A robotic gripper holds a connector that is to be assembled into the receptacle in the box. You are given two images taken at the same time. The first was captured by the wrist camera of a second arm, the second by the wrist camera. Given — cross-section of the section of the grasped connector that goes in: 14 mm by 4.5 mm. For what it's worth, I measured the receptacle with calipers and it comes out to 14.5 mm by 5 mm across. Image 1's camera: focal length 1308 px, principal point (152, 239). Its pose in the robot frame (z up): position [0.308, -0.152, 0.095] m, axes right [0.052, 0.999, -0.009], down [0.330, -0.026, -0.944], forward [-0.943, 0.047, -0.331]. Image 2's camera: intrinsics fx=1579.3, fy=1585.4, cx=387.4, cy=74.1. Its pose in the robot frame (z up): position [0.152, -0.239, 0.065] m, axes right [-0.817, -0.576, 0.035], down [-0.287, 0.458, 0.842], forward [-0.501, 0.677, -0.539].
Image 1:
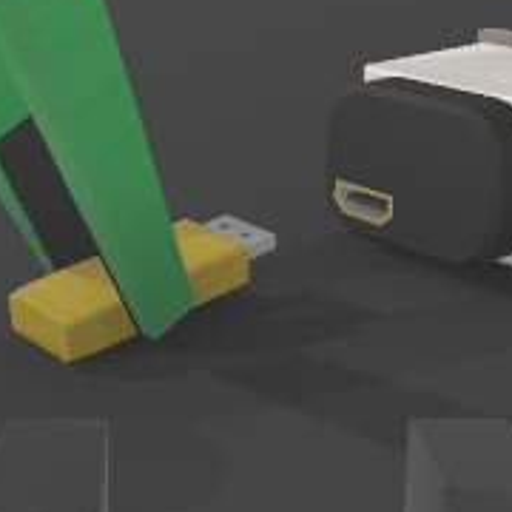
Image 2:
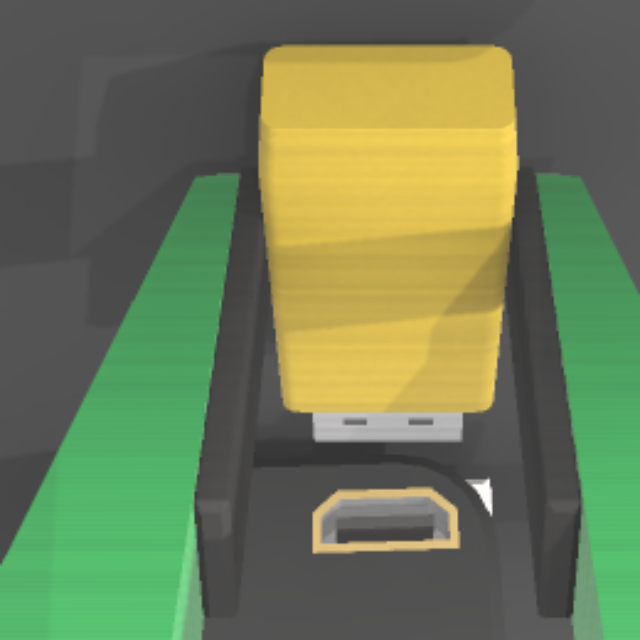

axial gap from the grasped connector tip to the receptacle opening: 0.0312 m
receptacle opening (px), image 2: (385, 519)
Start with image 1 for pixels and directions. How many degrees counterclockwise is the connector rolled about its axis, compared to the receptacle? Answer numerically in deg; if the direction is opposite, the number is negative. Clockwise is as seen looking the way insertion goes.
-2
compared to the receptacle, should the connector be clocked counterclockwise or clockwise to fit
counterclockwise
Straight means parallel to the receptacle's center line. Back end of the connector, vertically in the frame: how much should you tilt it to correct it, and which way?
7°, up
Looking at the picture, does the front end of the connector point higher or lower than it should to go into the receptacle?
higher
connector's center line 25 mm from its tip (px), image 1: (152, 277)
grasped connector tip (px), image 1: (251, 234)
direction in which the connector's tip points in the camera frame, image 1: [0.78, -0.33, 0.53]
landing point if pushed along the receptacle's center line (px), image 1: (362, 203)
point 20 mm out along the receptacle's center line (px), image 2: (386, 460)
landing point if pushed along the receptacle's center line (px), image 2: (385, 519)
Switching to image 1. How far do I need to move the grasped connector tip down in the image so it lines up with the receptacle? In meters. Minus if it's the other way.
0.0000
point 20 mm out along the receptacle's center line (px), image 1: (293, 222)
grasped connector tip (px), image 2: (387, 421)
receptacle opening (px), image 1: (362, 203)
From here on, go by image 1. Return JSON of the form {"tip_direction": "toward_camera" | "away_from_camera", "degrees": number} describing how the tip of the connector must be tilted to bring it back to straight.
{"tip_direction": "away_from_camera", "degrees": 3}
